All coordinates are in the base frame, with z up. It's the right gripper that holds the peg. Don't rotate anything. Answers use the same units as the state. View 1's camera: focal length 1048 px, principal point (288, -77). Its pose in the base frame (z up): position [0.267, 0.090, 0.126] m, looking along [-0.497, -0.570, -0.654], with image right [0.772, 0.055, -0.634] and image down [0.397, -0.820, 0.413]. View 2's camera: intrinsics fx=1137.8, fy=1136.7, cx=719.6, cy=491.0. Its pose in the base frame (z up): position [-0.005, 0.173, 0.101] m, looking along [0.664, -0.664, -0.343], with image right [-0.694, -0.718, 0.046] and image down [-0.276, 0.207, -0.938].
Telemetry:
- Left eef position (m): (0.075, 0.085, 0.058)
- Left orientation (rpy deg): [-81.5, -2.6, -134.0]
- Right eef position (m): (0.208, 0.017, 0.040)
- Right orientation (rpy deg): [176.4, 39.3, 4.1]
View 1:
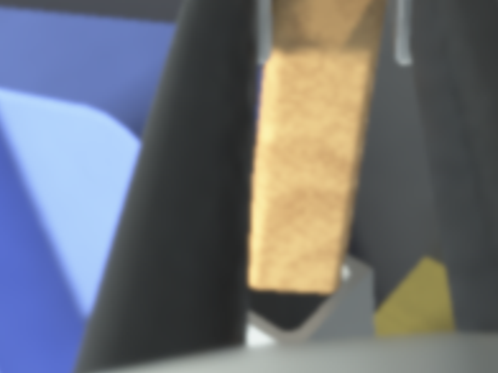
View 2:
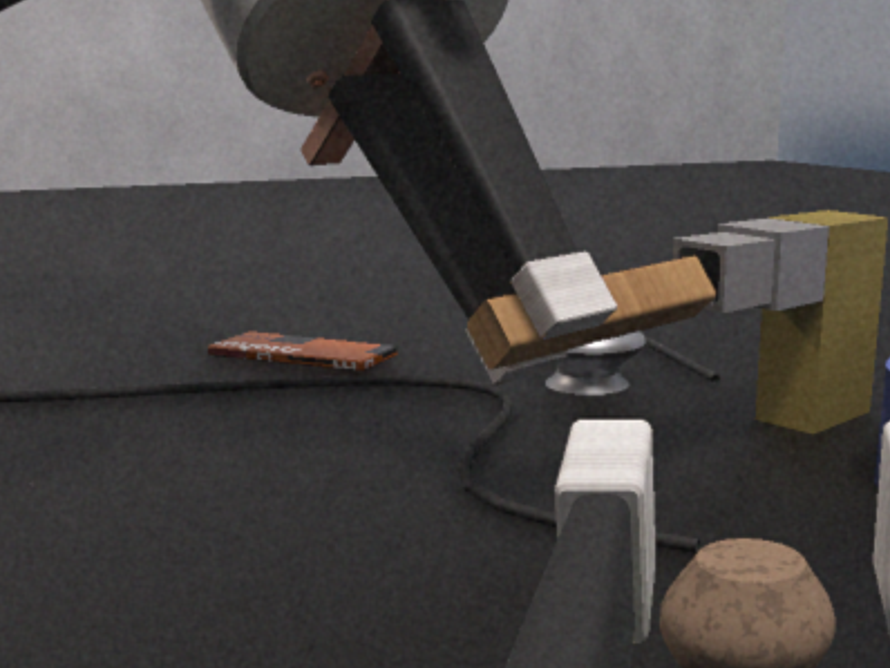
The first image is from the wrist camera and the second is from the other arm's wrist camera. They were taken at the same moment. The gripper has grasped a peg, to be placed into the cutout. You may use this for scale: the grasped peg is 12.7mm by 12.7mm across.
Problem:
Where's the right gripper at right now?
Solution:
(0.208, 0.017, 0.040)
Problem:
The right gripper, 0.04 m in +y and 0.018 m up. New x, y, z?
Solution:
(0.208, 0.057, 0.058)
